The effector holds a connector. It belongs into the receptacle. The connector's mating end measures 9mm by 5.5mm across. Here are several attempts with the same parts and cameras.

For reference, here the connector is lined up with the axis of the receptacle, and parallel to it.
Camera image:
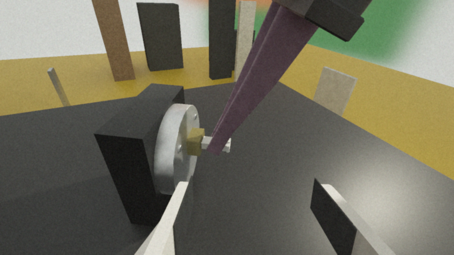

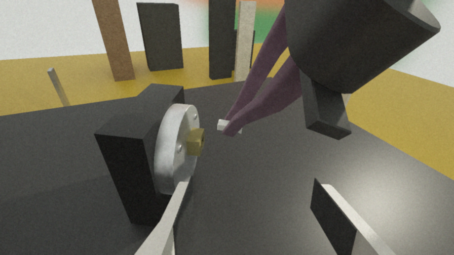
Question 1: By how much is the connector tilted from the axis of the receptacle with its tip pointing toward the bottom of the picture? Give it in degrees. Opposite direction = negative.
-1

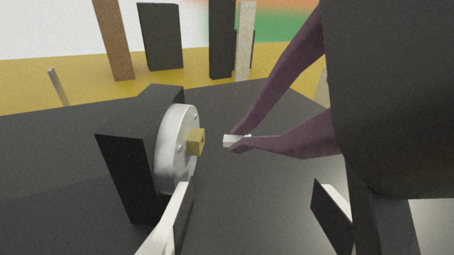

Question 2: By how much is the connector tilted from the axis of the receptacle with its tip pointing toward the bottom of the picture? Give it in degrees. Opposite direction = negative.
+5

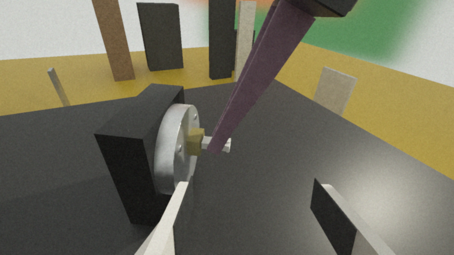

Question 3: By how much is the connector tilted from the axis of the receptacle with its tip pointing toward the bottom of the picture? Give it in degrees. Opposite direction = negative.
0

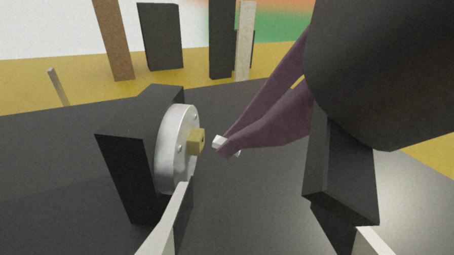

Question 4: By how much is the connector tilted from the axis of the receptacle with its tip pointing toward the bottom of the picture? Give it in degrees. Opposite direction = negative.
-13

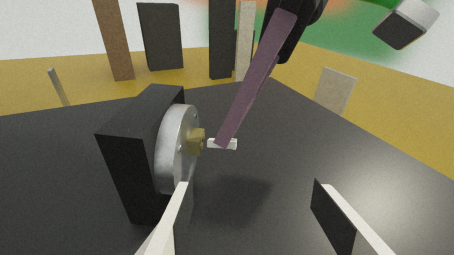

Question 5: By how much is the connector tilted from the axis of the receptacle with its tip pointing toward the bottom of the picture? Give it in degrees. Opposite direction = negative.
+2

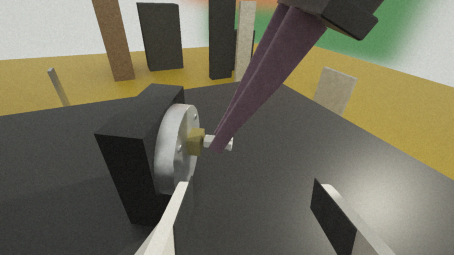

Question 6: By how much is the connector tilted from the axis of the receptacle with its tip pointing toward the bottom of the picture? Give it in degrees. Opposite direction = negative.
+1

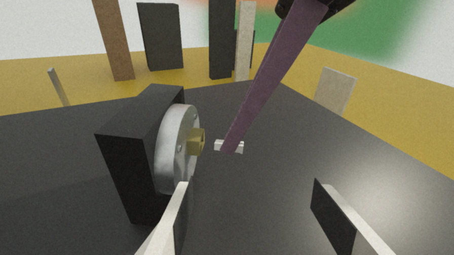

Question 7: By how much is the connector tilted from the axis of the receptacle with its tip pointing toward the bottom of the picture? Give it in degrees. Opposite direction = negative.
0
